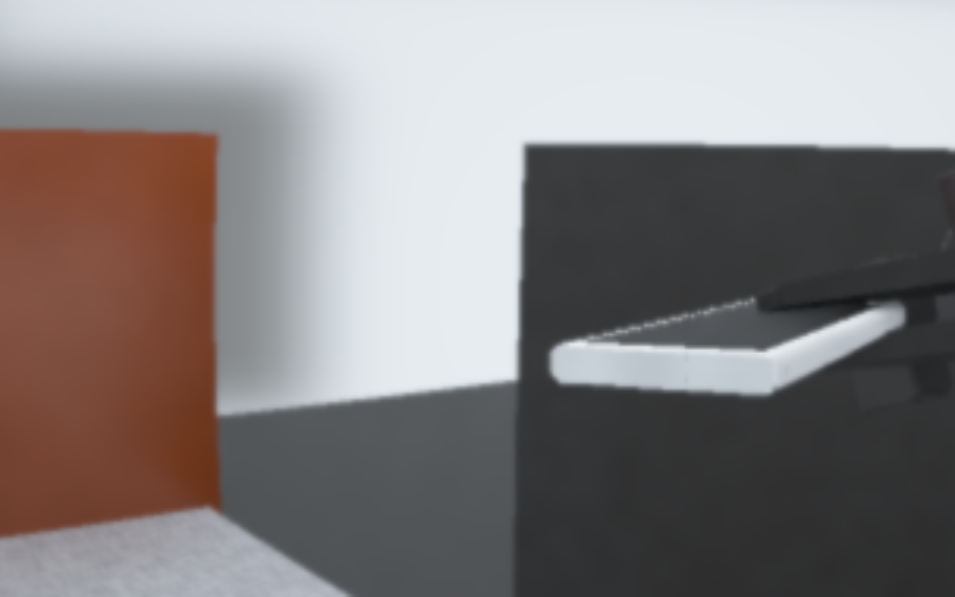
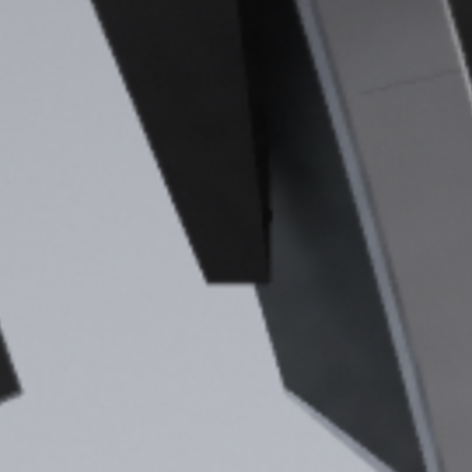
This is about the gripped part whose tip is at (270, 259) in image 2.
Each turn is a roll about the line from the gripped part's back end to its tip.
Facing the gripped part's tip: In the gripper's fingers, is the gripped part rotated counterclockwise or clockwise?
Clockwise
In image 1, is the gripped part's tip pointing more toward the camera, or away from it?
Toward
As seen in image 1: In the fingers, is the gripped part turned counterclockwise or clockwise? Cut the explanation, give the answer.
Clockwise
